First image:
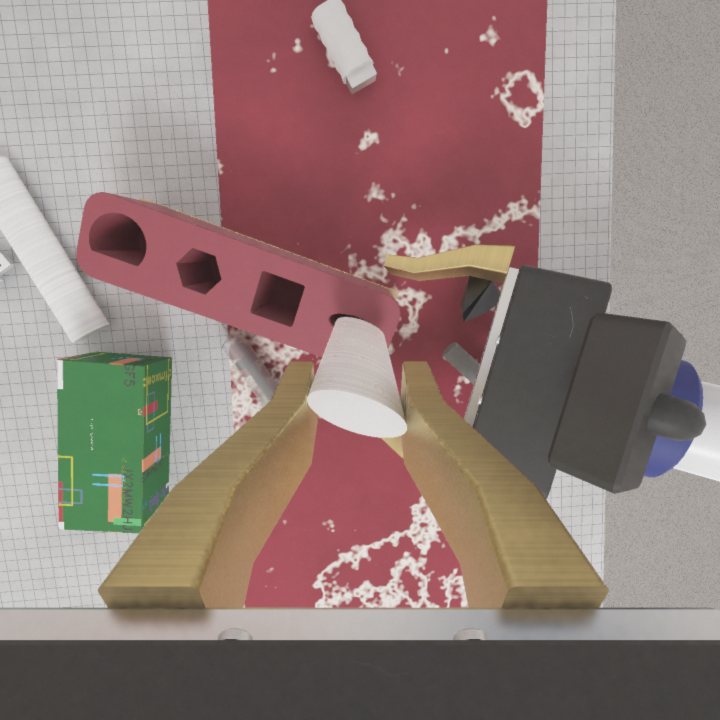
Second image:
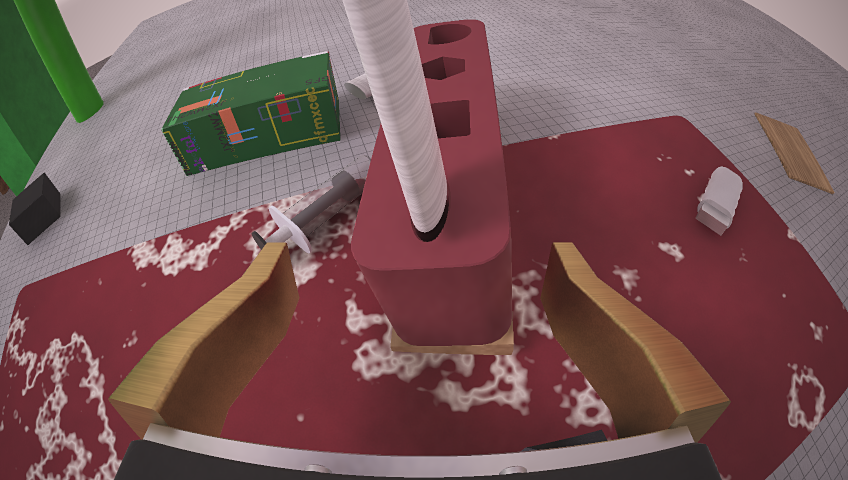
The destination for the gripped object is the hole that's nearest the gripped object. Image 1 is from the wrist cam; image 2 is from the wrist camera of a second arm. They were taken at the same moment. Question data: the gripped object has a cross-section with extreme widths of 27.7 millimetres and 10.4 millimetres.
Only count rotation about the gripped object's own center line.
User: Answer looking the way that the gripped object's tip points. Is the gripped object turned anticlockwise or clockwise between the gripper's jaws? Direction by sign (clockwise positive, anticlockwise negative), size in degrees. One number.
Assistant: +19.8
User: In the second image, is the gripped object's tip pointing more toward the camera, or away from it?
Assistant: away
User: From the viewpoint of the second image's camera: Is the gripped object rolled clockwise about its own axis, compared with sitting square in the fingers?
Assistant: yes
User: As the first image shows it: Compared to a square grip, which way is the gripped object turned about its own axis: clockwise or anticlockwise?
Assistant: clockwise
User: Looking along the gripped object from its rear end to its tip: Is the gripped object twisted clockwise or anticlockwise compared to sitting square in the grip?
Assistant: clockwise
